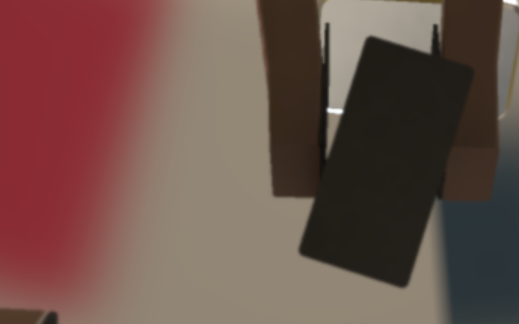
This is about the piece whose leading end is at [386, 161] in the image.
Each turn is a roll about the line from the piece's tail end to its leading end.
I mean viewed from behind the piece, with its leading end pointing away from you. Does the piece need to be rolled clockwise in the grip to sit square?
Yes
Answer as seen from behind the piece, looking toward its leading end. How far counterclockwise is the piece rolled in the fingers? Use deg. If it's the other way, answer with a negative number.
17
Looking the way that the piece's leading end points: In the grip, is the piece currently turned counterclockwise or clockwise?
Counterclockwise
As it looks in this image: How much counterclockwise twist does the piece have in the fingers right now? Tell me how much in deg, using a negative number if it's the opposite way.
-17
